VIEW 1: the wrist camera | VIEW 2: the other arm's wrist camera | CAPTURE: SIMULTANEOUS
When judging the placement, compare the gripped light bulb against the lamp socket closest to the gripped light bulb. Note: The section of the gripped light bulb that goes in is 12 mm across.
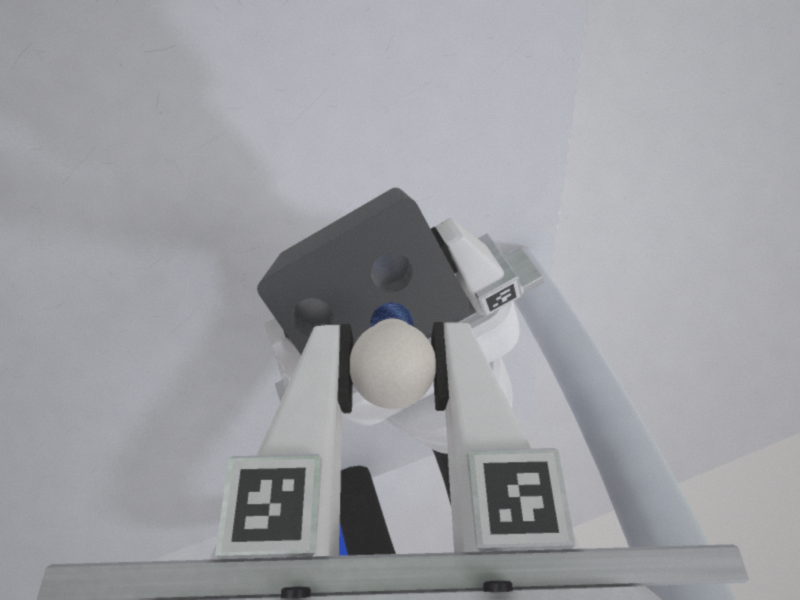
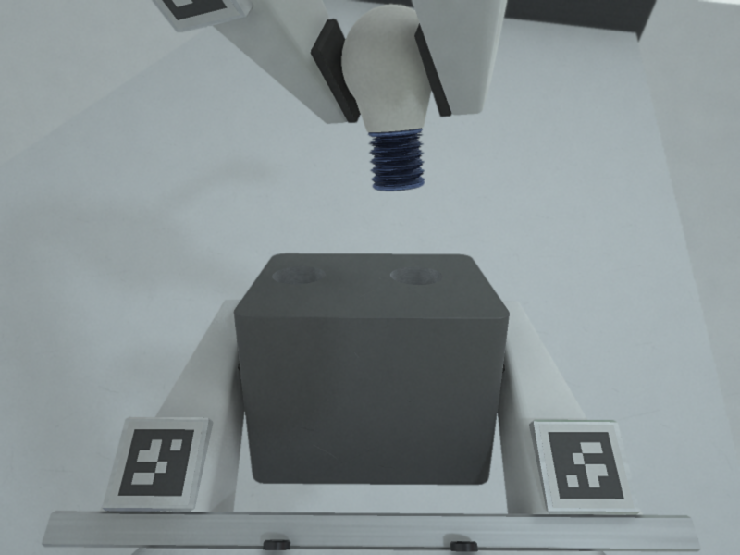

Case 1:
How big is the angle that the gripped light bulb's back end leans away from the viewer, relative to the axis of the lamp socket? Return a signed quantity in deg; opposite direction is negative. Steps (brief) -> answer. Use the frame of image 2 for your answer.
If it were straight, the gripped light bulb would be seen about 81° from end-on
It's seen about 80° from end-on
Its back end leans 81 - 80 = 1° toward the viewer, so its leading end points away from the viewer
Answer: -1

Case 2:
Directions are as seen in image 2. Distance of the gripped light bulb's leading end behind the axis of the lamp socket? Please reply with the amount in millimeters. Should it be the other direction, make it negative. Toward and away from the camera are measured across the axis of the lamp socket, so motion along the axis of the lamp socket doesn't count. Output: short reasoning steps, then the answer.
Image 2: leading end at [398, 186], lamp socket at [416, 275]
Image 1: leading end at [391, 321], lamp socket at [392, 272]
Let g be the gap along the axis, d the offset away from image 2's camera, and s the offset to the right in image 2
s ≈ -5.0 mm
In image 2 it looks 19.5 mm out along the axis: 0.94 g + 0.34 d + 0.01 s = 19.5
In image 1 it looks 12.8 mm out along the axis: 0.26 g - 0.96 d - 0.14 s = 12.8
Solving: g = 23.1 mm, d = -6.3 mm
Answer: -6.3

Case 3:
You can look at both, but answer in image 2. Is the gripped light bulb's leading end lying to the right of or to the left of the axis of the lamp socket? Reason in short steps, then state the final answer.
Leading end at [398, 186], lamp socket at [416, 275]
Gap along the axis ≈ 23.2 mm
Pushed straight in, it lands at [395, 284]
Its miss has a component of 20.3 px to the left
Scale that way ≈ 4.09 px/mm
Offset = 20.3 / 4.09 = 5.0 mm
Answer: left

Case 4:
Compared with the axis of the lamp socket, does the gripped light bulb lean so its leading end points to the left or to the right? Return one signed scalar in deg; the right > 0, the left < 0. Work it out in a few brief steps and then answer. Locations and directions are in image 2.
Leading end at [398, 186]
30 mm back along its center line: [389, 32]
If it were straight, that would be at [402, 32]
The difference has a component of 12.8 px to the left
At about 5.09 px/mm, that's 12.8 / 5.09 = 2.5 mm
Its back end leans asin(2.5 / 30) = 5° that way, so its leading end points to the right
Answer: 5
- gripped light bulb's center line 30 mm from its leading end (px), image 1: [393, 376]
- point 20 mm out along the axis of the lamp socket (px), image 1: [397, 290]
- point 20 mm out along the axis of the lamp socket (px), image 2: [419, 195]
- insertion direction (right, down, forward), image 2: [0.00, 0.94, 0.35]
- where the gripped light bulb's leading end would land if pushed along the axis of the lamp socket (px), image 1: [386, 296]

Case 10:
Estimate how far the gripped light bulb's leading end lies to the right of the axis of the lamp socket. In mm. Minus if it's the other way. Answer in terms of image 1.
-3.6

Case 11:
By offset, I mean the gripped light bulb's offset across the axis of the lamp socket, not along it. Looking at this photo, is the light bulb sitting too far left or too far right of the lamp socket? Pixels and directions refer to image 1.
It's sitting too far left.
